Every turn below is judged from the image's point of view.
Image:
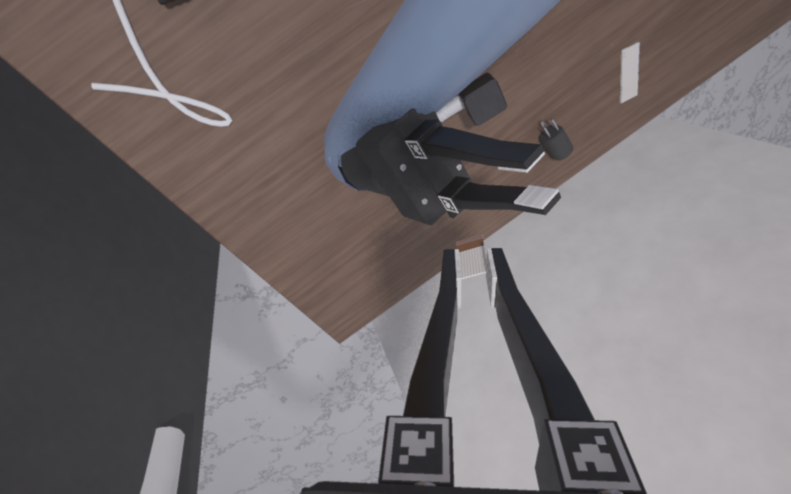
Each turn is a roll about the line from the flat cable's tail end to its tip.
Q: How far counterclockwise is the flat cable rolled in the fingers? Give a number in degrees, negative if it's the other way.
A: +18
